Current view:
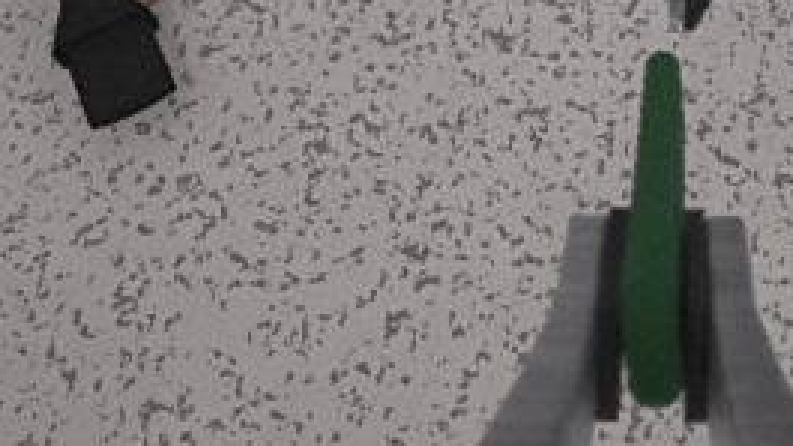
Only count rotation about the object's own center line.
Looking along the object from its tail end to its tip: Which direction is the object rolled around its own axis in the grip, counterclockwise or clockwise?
counterclockwise
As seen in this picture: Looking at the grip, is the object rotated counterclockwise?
yes
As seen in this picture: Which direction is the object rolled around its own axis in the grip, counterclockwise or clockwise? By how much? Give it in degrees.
counterclockwise, 7°
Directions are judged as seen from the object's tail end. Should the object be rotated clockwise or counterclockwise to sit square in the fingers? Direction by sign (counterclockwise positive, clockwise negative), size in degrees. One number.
-7
